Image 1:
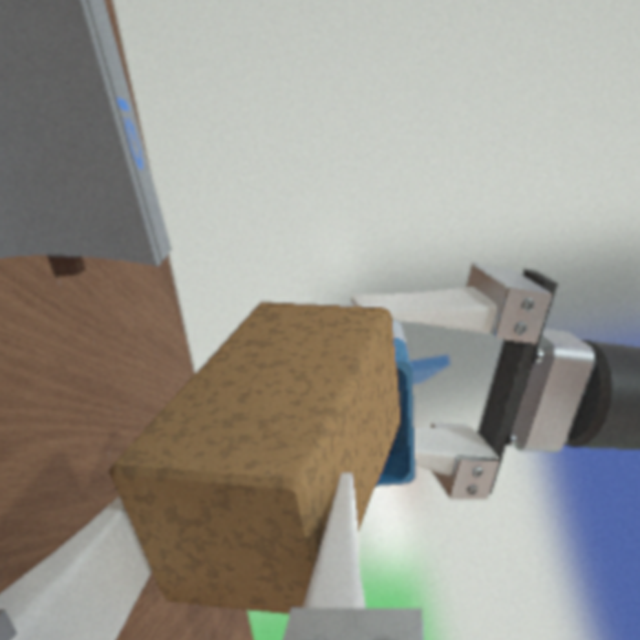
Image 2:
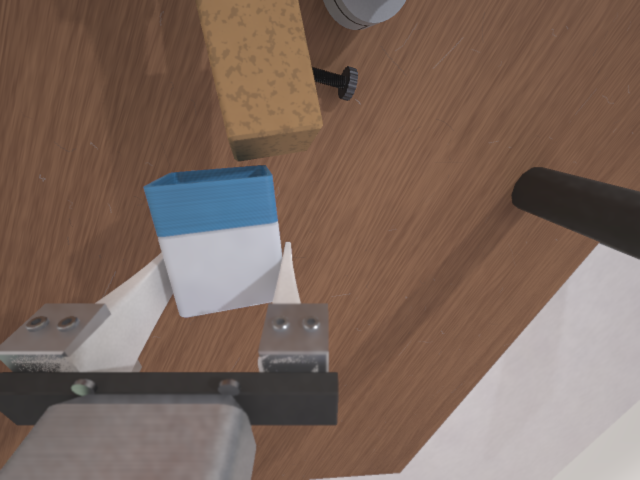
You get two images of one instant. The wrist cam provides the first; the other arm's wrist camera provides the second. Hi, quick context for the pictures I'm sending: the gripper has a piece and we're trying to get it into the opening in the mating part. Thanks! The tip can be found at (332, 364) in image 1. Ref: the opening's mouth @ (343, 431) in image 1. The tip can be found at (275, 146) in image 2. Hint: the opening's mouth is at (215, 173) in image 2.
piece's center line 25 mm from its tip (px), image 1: (301, 417)
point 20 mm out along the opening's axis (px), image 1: (344, 468)
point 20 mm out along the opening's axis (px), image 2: (204, 119)
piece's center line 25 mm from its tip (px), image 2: (261, 82)
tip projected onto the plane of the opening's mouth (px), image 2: (277, 168)
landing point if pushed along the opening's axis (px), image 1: (332, 351)
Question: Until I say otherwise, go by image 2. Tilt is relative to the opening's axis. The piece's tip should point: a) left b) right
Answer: a
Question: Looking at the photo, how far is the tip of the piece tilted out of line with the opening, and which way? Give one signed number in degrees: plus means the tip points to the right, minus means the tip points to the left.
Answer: 4°
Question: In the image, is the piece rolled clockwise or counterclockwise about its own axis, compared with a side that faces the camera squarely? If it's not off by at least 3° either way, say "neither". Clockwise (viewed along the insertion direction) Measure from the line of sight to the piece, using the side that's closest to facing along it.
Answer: counterclockwise
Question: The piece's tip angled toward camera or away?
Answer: toward
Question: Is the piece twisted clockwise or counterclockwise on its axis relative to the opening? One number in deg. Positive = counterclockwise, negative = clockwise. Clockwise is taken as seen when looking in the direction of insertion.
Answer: 1
